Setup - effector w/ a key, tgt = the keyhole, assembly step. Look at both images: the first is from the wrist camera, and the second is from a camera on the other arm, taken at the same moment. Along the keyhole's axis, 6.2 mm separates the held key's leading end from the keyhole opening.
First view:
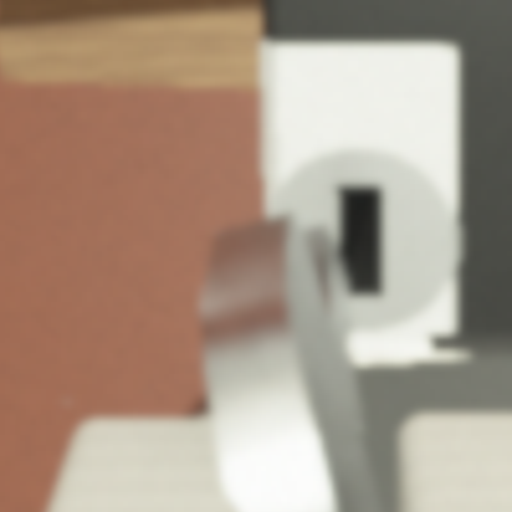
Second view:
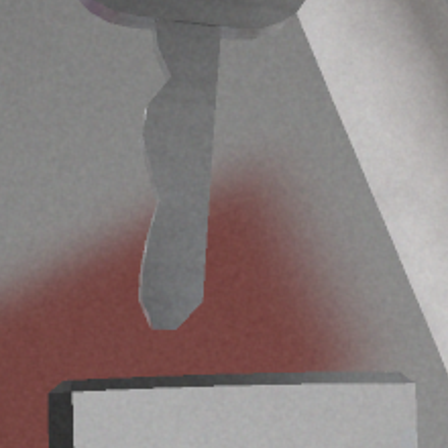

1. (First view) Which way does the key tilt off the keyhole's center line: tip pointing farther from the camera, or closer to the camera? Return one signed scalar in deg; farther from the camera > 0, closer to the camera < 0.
7
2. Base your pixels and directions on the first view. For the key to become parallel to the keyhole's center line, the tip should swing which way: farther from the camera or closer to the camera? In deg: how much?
closer, 7°
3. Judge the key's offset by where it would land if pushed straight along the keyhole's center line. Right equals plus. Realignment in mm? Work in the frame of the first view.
1.7 mm
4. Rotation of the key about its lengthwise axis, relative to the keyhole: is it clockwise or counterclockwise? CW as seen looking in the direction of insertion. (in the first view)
counterclockwise
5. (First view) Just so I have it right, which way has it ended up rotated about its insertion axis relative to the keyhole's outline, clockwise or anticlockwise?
Anticlockwise
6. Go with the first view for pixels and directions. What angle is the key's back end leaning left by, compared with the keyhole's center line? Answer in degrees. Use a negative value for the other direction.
-5
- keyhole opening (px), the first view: (361, 241)
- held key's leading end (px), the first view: (323, 269)
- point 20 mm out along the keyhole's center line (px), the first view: (323, 352)
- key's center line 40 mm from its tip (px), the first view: (326, 492)
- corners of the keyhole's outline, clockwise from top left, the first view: (336, 184), (384, 185), (385, 297), (338, 296)
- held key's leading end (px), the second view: (163, 329)
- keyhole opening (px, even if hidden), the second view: (161, 388)
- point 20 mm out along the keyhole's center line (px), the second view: (158, 193)
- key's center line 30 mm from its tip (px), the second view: (182, 48)
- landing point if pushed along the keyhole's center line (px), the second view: (164, 390)
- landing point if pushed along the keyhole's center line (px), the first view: (334, 238)
